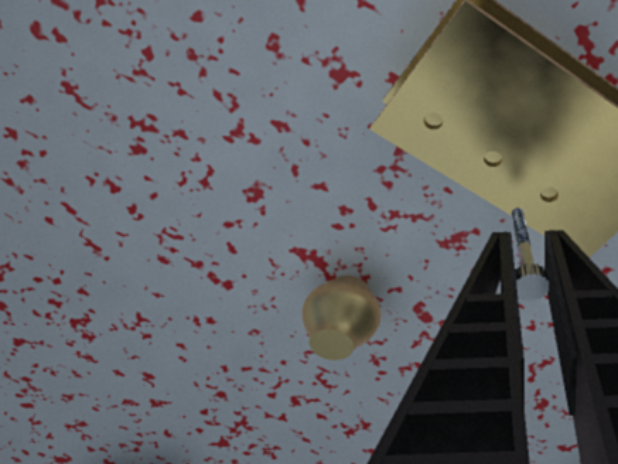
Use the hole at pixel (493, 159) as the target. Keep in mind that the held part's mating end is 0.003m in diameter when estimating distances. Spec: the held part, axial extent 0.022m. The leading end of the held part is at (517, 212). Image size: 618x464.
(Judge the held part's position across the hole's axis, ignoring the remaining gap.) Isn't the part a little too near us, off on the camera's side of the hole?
No
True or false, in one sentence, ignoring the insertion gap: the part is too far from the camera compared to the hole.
True, it is too far from the camera.
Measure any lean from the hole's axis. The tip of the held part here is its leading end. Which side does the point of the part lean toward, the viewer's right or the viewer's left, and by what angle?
The viewer's left, 5°
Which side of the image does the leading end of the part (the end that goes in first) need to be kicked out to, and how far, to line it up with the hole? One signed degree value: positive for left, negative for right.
-5°
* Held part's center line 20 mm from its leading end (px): (529, 278)
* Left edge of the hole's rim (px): (483, 159)
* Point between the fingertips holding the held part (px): (527, 254)
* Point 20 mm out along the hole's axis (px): (491, 215)
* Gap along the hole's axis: 6.8 mm
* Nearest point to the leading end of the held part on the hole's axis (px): (492, 176)
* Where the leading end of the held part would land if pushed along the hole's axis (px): (516, 193)
